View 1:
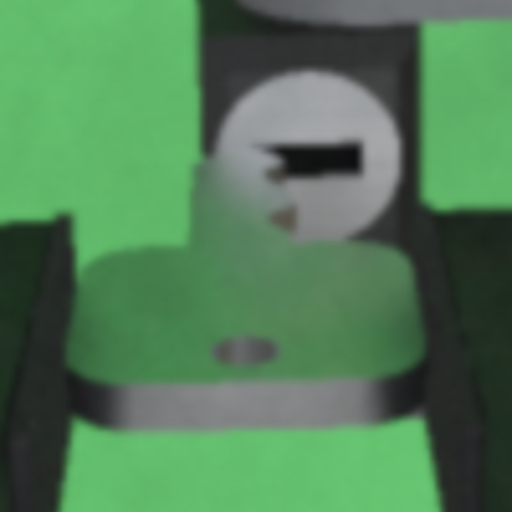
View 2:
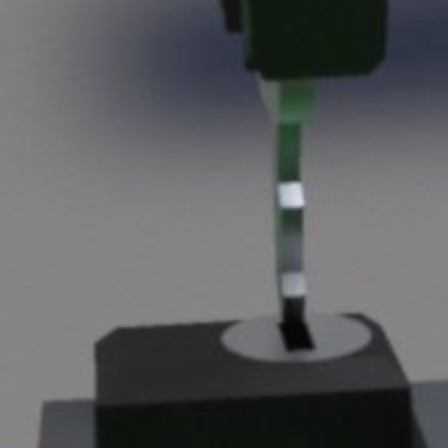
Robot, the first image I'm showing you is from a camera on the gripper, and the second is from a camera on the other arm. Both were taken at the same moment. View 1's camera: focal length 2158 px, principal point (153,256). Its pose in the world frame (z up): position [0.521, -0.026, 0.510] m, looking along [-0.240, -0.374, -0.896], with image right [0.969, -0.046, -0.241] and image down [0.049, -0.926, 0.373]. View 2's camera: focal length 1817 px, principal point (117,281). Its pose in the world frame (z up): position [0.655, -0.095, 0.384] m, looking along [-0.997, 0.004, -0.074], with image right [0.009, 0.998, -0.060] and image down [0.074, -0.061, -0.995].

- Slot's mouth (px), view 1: (307,160)
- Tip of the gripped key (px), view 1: (243,161)
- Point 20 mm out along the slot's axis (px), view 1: (324,266)
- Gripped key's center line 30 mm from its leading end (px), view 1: (245,333)
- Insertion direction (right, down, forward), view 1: [0.01, -0.37, 0.93]
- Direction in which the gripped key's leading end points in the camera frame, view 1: [0.04, -0.38, 0.93]
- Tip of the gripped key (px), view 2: (292,318)
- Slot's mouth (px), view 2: (296,336)
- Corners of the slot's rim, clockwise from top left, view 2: (276,323), (305,321), (316,350), (286,352)
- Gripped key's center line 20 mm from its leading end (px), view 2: (284,103)
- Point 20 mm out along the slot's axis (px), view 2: (290,117)
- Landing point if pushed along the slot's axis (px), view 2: (292,320)
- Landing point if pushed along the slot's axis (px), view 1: (243,161)
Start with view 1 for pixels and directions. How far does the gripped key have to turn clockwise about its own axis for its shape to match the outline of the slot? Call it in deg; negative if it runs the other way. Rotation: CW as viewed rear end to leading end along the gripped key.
0
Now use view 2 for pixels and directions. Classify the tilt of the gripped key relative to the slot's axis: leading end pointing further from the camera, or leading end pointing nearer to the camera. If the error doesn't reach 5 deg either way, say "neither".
neither
